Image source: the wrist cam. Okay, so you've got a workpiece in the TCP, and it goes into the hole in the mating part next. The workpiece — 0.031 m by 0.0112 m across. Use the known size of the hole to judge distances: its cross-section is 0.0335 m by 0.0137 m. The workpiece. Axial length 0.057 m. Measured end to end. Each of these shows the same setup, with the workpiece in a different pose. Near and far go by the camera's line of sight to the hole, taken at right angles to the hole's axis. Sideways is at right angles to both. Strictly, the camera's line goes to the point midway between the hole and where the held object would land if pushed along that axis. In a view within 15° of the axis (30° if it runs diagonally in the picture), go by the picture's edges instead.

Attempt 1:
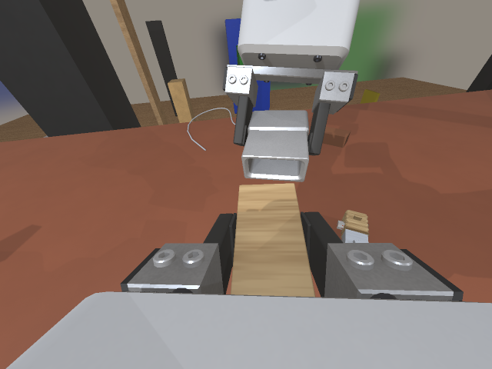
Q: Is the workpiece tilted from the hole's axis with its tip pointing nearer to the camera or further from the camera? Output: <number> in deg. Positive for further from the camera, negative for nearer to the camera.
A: 0
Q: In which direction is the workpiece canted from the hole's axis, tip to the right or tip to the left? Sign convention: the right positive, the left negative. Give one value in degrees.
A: -8
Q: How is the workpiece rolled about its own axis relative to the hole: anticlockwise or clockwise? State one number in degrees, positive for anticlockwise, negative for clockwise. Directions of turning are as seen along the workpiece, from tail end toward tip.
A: 0
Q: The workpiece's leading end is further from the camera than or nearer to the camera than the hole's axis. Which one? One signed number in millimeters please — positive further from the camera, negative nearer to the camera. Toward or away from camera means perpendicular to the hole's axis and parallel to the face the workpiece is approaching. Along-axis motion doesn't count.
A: 0.2
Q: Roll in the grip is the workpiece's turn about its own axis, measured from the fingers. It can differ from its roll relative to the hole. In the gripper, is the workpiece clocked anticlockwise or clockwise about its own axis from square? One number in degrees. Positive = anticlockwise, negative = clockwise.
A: 0

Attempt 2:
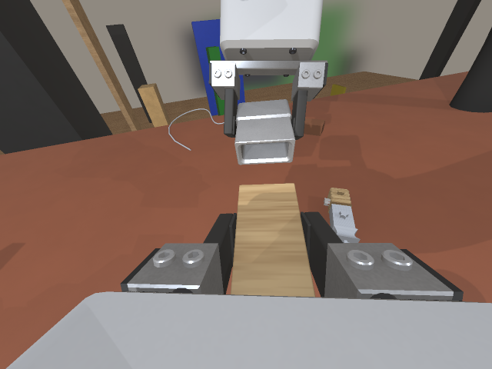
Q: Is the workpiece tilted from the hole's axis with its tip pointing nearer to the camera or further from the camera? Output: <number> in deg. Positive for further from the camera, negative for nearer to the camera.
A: 0
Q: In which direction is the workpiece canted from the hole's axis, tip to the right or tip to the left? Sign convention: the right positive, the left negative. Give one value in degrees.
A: 0
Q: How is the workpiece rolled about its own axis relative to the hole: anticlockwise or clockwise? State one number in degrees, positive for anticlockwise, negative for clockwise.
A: 0
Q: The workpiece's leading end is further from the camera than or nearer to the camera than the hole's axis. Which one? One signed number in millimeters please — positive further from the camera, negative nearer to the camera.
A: 0.0
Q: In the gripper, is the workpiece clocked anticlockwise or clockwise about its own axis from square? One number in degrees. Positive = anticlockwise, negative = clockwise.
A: 0

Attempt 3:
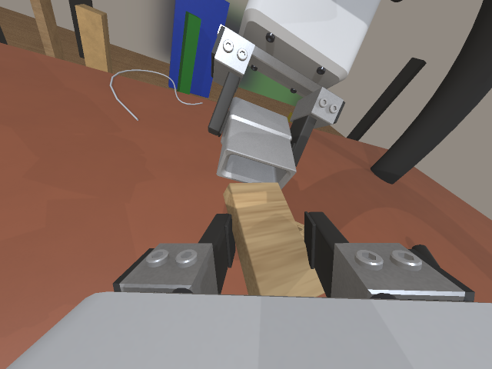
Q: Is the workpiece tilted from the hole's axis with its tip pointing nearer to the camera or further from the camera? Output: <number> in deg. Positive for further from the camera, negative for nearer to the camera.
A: -11
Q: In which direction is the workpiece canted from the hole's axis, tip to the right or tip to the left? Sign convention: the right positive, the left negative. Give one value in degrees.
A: -18
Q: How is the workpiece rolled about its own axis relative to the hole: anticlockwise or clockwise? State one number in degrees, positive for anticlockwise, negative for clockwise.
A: -2
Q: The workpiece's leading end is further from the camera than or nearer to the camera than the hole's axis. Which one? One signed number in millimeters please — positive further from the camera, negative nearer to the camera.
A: 5.8
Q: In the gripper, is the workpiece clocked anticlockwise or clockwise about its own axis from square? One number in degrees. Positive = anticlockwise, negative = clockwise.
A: -30

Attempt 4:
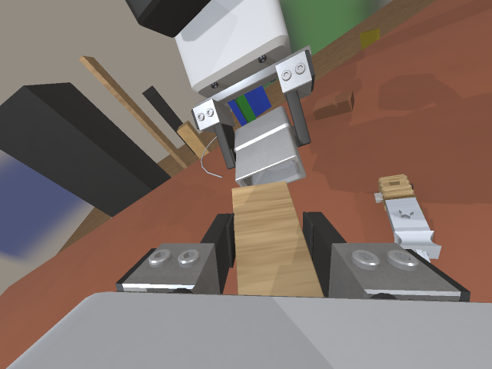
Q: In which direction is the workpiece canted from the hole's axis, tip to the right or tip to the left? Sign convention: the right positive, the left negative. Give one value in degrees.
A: -5
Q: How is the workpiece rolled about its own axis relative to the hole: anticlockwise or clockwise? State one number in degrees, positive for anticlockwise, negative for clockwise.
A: -25
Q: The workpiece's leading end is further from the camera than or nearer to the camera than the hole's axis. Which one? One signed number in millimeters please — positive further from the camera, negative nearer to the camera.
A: -2.3
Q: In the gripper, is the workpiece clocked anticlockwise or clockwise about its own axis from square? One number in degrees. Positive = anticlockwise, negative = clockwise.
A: 0

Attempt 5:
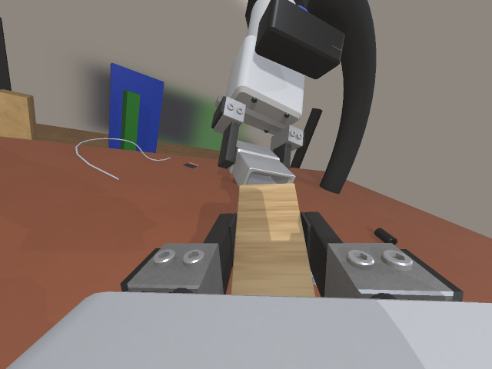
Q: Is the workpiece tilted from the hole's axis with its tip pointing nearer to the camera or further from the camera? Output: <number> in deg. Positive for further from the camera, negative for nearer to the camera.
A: -3
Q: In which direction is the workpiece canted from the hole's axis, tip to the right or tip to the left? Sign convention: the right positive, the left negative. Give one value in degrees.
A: 24
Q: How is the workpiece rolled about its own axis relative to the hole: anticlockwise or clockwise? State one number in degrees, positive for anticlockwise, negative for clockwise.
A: 28
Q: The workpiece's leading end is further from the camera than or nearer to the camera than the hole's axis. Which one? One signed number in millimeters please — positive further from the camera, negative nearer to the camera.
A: -18.5
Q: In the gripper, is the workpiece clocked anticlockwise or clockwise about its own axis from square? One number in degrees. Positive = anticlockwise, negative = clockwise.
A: 0

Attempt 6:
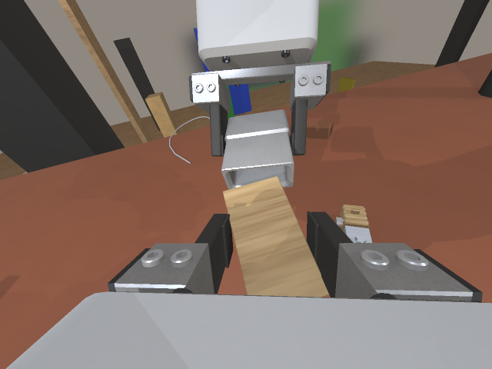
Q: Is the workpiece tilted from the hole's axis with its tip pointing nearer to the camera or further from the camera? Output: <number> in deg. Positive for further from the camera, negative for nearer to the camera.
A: -10
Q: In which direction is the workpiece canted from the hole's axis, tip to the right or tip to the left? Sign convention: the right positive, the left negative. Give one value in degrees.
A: -17
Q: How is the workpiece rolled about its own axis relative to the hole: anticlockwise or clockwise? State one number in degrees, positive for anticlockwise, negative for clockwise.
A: -5
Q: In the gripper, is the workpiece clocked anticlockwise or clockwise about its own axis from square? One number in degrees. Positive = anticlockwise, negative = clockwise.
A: -2

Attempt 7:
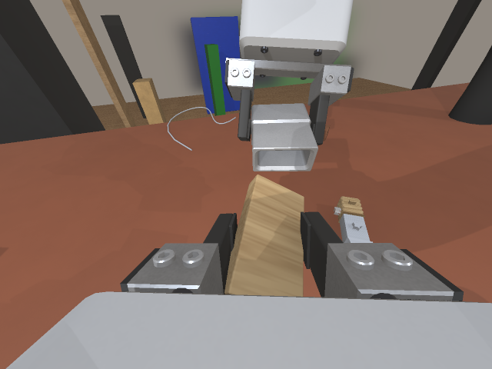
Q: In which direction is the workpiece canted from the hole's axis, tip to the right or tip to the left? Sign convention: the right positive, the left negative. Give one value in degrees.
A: 10
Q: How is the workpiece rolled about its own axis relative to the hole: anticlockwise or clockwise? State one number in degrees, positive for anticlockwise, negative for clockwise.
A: -27
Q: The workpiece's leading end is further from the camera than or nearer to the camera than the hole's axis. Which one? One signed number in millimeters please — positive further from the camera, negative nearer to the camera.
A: 0.5
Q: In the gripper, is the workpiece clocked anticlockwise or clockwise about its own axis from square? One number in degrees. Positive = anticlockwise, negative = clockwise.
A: -30

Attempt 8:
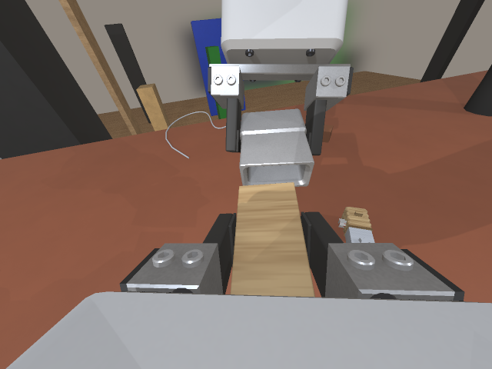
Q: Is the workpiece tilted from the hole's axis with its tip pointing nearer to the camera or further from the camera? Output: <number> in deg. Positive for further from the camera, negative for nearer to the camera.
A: 0
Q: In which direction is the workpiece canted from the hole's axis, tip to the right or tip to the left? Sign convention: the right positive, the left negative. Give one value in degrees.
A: 0
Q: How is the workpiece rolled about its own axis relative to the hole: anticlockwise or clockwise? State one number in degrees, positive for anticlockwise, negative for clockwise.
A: 3
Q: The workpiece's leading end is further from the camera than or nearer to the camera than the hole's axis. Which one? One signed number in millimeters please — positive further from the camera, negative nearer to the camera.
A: 4.2
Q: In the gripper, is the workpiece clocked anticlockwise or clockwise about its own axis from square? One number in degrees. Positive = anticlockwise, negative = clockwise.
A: 3
